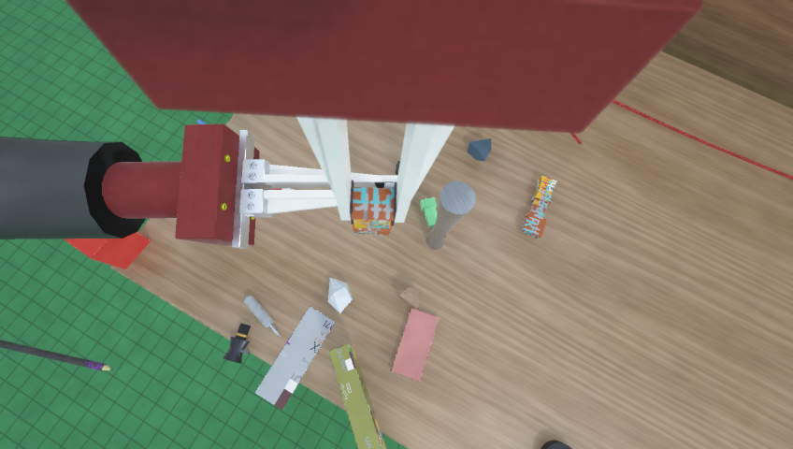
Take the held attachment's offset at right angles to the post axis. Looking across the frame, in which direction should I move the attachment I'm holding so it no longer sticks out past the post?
To the right.

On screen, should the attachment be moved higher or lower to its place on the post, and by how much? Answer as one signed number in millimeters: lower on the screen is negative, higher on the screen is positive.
+29.4 mm
